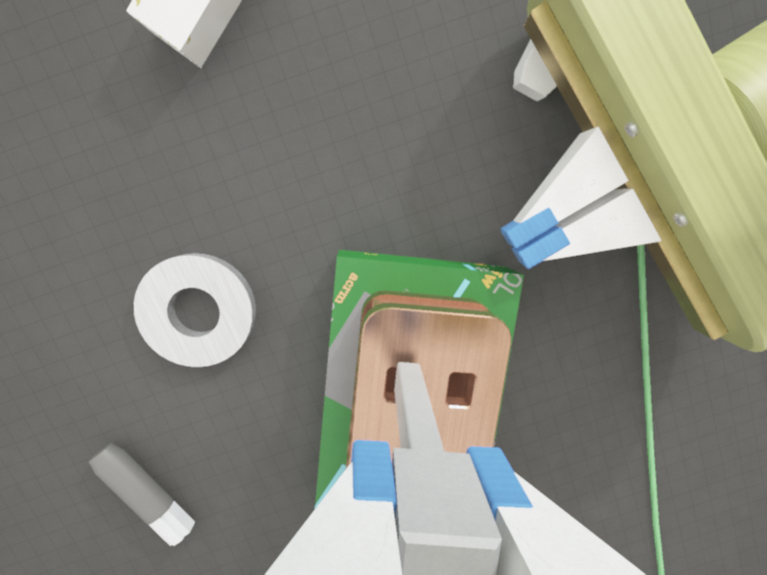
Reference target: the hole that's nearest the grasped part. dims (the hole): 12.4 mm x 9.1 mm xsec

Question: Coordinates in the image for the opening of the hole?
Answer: [399, 385]

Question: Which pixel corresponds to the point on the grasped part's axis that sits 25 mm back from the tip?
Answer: [413, 413]

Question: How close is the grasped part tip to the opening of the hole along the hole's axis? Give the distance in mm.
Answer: 4.8 mm

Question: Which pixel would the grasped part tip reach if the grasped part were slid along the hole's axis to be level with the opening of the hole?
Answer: [405, 372]

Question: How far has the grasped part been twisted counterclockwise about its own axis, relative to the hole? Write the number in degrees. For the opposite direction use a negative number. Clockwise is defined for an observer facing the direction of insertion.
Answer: 1

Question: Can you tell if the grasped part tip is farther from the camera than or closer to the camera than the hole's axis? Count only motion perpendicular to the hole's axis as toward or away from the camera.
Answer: Closer

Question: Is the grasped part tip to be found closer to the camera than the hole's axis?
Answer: Yes

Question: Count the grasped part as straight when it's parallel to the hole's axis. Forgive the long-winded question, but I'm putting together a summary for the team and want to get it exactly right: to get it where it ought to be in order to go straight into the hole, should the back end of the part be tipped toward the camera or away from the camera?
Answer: Away

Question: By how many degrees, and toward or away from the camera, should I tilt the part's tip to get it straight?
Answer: 2 degrees, toward the camera.

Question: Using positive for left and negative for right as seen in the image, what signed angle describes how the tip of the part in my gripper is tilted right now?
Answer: -2°

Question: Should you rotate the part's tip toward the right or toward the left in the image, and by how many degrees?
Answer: Toward the left, 2°

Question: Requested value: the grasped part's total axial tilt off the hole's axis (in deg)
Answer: 3
